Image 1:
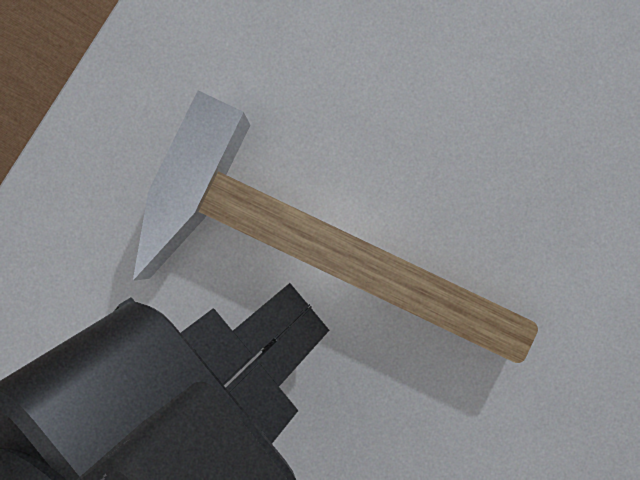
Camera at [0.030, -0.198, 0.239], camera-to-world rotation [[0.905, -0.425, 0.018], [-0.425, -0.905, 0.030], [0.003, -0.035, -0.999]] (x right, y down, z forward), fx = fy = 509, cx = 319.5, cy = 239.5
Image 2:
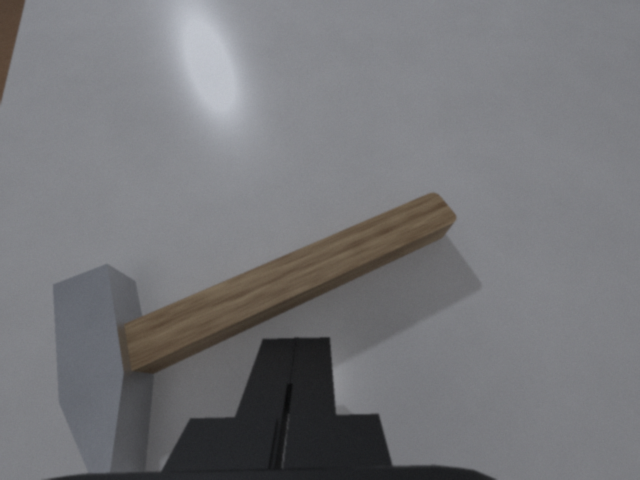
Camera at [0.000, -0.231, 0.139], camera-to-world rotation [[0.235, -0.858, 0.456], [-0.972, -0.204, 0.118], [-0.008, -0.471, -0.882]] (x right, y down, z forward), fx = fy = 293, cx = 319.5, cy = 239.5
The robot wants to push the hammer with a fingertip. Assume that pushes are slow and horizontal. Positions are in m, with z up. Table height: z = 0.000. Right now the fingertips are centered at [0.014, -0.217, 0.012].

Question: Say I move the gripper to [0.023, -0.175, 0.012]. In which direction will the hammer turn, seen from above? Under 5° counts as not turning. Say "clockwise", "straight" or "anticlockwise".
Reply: anticlockwise
